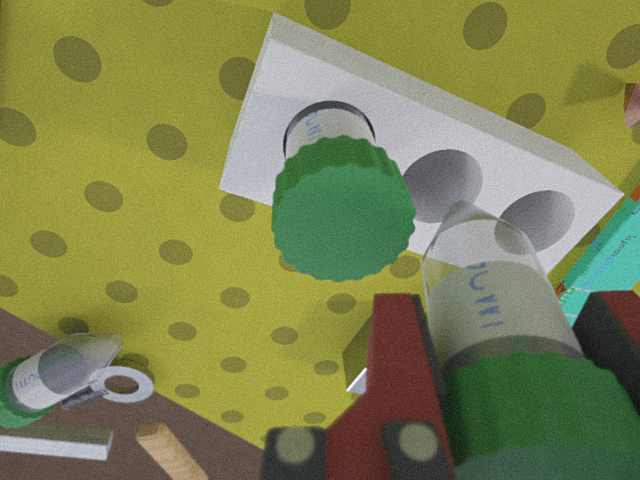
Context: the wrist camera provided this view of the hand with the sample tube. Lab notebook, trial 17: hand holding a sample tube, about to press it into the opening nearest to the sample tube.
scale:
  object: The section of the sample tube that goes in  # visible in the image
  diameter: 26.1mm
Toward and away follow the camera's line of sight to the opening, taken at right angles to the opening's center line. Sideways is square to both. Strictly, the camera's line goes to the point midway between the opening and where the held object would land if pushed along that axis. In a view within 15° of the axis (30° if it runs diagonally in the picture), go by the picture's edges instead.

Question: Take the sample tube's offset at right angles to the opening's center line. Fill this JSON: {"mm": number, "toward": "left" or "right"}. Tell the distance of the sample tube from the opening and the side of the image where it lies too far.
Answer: {"mm": 2.3, "toward": "right"}
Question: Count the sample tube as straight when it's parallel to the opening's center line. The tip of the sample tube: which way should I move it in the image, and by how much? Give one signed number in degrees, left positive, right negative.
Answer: 8°
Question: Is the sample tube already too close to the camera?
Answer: Yes
